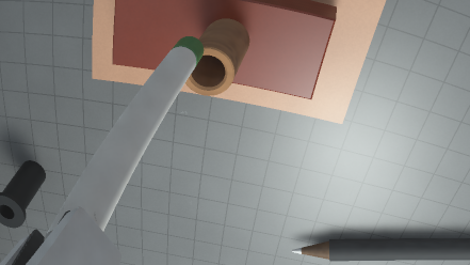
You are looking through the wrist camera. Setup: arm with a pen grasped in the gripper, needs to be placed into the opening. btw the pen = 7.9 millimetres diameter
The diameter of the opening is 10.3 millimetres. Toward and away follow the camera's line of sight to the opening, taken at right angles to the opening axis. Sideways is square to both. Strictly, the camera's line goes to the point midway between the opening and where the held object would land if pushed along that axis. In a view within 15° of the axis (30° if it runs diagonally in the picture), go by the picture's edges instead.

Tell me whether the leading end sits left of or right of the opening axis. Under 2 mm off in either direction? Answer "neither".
left
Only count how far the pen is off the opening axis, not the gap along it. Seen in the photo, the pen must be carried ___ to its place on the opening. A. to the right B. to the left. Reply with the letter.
A
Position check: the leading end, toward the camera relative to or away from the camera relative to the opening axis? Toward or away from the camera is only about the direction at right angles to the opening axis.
toward
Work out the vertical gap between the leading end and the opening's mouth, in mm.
4.9 mm
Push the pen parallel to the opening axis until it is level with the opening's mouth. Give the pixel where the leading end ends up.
(195,42)
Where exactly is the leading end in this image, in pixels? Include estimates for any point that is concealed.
(190,48)
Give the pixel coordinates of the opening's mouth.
(207,72)
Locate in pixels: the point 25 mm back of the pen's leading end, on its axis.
(161,88)
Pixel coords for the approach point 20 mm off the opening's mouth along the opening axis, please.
(188,104)
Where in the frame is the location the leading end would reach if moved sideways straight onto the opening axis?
(203,79)
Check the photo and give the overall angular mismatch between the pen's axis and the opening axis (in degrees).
0°
